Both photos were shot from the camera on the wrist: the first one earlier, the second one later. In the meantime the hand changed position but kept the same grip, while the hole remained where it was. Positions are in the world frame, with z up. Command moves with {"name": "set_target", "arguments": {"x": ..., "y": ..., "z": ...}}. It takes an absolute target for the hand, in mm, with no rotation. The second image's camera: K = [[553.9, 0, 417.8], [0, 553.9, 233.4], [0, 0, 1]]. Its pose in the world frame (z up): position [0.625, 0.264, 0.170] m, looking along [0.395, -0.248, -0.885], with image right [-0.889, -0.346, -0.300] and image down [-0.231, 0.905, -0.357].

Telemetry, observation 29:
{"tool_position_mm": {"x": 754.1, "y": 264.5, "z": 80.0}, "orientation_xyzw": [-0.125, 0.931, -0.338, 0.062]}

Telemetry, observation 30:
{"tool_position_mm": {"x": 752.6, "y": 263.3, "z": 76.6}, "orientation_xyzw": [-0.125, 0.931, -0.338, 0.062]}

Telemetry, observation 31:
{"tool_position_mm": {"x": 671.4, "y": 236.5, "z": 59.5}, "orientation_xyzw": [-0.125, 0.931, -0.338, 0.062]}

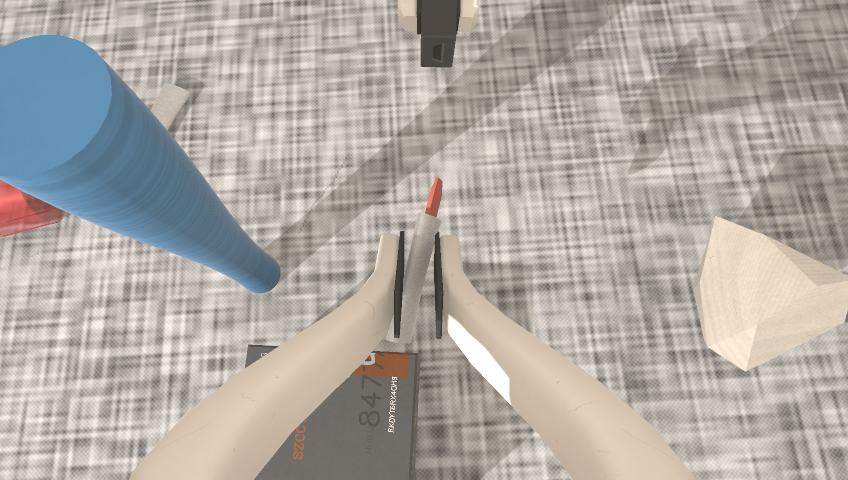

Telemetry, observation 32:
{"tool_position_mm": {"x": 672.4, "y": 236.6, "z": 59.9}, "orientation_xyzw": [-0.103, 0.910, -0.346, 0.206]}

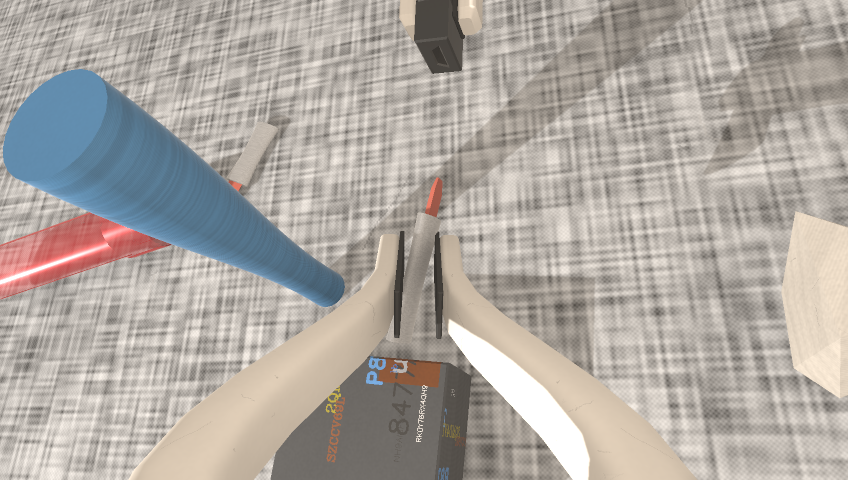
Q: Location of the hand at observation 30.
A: {"x": 752.6, "y": 263.3, "z": 76.6}
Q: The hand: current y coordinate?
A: 236.6 mm
